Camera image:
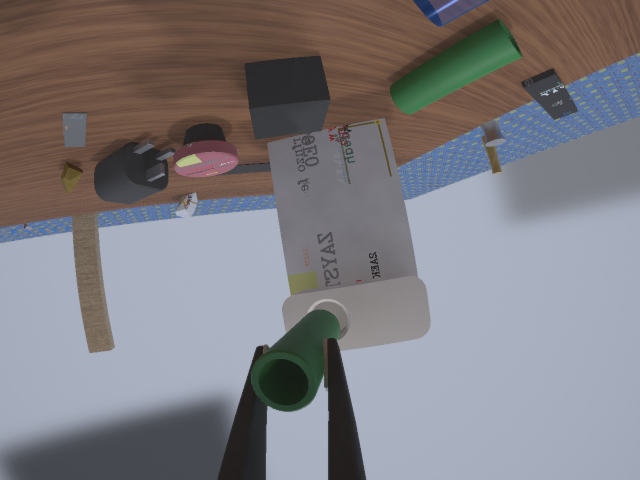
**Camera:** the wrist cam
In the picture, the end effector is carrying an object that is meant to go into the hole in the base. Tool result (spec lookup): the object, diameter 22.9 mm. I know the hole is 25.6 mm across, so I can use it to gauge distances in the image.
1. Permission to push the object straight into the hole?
Yes. It's lined up and straight, so push it straight in.
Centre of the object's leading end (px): (320, 328)
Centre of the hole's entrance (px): (327, 320)
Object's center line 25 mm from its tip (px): (312, 339)
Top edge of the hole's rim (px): (327, 301)
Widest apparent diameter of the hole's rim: 39 px
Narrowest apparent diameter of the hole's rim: 37 px
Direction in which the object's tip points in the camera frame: [0.17, 0.04, 0.98]
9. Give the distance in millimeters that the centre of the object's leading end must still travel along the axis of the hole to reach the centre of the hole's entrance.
Unclear when looking along the axis: probably 10 to 32 mm. A side view would help.
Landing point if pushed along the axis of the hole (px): (326, 319)
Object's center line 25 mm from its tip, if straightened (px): (312, 340)
